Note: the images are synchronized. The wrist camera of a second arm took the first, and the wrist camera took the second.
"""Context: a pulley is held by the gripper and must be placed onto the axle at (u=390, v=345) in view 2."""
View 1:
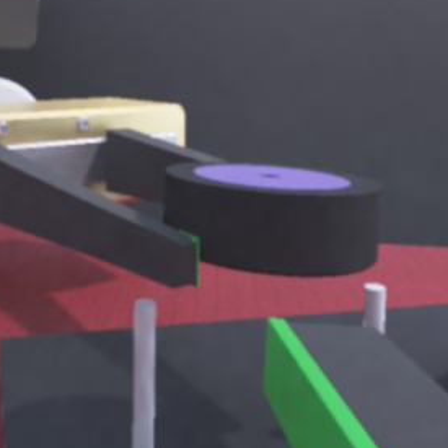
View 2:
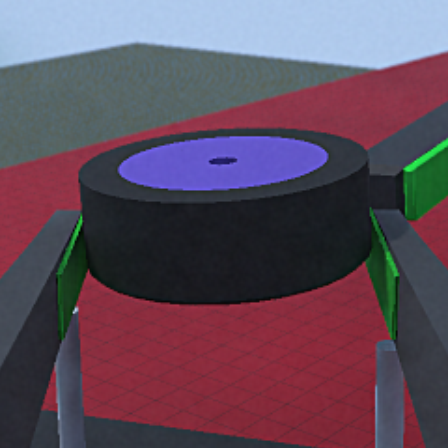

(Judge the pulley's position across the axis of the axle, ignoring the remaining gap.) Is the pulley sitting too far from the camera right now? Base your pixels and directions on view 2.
Yes

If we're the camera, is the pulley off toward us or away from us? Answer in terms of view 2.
away from us

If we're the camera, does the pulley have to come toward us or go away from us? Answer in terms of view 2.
toward us

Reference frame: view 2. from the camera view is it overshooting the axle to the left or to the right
to the left

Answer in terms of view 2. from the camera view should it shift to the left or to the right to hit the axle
to the right

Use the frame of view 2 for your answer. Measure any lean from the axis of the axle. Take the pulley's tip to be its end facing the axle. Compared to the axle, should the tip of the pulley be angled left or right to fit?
Left.
